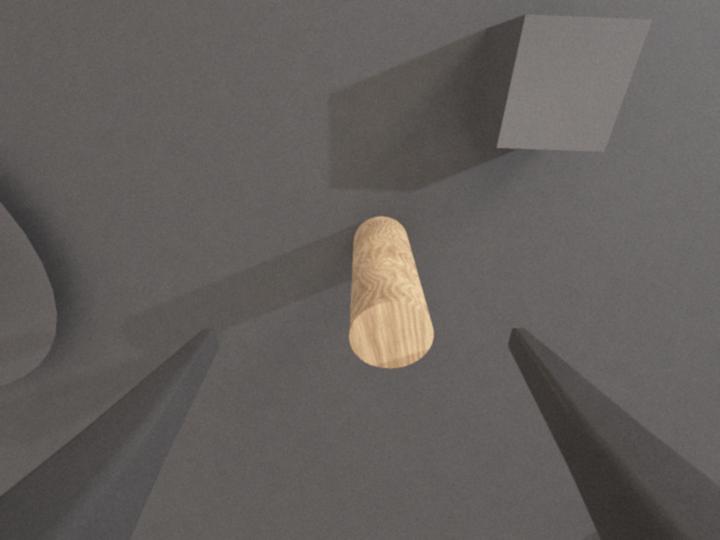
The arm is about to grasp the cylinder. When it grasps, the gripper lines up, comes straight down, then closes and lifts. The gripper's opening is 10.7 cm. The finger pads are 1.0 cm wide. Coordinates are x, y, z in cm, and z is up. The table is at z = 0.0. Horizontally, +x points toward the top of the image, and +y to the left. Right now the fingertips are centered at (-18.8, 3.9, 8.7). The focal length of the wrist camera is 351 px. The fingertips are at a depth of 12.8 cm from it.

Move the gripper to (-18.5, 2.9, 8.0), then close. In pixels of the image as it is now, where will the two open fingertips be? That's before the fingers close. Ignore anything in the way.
(248, 320) and (530, 319)

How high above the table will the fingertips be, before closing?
8.0 cm

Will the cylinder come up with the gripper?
Yes.
